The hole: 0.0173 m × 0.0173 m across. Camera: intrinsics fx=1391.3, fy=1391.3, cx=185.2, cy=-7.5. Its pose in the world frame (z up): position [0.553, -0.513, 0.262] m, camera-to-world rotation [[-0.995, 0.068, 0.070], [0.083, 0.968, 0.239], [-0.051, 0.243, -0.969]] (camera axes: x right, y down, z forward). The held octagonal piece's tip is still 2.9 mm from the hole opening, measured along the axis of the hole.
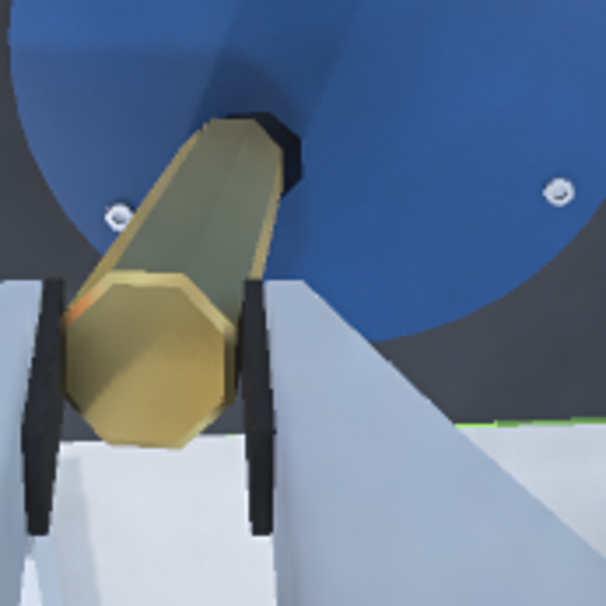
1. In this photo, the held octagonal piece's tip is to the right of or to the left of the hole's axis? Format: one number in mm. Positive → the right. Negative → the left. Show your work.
Tip at (231, 167), hole at (251, 160)
Gap along the axis ≈ 2.9 mm
Pushed straight in, it lands at (232, 161)
Its miss has a component of 19.3 px to the left
Scale that way ≈ 5.8 px/mm
Offset = 19.3 / 5.8 = 3.3 mm
Answer: -3.3

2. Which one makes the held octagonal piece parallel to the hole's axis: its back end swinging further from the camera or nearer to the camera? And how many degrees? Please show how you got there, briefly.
If it were straight, the held octagonal piece would be seen about 21° from end-on
It's seen about 11° from end-on
Its back end leans 21 - 11 = 10° nearer to the camera, so its tip points further from the camera
Answer: 10° further

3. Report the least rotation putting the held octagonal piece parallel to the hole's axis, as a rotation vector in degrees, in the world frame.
[-11, -3, 0]

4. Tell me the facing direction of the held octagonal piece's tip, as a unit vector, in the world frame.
[-0.05, 0.20, -0.98]

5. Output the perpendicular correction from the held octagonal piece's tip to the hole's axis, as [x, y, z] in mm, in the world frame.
[-3.3, 0.0, 0.0]

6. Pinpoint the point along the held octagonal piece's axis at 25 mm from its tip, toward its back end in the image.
(219, 196)

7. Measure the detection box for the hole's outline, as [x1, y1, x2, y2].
[200, 112, 302, 208]

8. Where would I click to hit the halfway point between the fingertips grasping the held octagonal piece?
(154, 325)

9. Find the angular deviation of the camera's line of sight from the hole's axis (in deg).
21

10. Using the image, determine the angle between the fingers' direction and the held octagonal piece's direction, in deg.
21

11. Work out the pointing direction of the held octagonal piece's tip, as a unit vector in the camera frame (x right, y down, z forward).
[0.11, -0.05, 0.99]

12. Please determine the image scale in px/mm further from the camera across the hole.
5.5

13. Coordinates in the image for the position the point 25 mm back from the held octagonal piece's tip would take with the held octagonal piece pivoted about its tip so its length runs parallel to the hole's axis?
(228, 227)

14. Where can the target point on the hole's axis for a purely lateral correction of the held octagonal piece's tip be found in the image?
(251, 166)
